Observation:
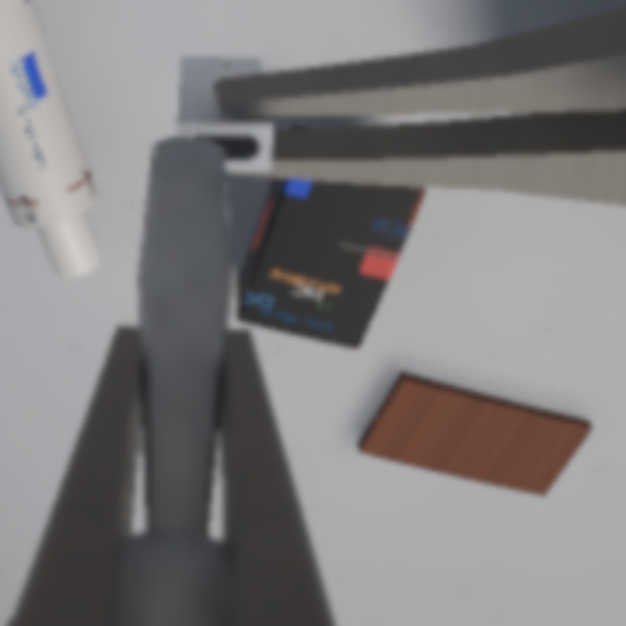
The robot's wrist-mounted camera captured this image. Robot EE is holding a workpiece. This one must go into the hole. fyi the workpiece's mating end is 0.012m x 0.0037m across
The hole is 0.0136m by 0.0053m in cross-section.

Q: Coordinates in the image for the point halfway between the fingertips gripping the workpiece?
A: x=182, y=373
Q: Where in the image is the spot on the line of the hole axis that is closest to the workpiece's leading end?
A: x=226, y=185
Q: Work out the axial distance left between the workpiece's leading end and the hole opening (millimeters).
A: 16.8 mm
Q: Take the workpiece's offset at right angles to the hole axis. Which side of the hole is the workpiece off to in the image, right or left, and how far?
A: Left, 6.3 mm
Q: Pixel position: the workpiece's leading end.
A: x=188, y=143
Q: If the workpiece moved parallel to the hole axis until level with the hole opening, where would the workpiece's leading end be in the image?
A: x=189, y=108
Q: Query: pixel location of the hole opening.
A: x=224, y=147
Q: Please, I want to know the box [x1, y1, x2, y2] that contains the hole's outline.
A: [188, 134, 260, 160]
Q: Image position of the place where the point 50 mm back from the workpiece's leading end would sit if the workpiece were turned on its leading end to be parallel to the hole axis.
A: x=184, y=300
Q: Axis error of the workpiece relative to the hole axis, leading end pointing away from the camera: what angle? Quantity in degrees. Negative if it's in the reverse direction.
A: 0
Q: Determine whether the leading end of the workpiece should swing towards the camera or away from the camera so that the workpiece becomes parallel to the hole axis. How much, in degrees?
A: 0 deg
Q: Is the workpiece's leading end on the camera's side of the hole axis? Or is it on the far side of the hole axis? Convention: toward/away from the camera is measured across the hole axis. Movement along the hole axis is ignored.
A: camera's side
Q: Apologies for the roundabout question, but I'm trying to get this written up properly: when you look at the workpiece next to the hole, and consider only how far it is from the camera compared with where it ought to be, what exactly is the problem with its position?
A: It's too close to the camera
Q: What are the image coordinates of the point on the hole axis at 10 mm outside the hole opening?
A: x=225, y=169
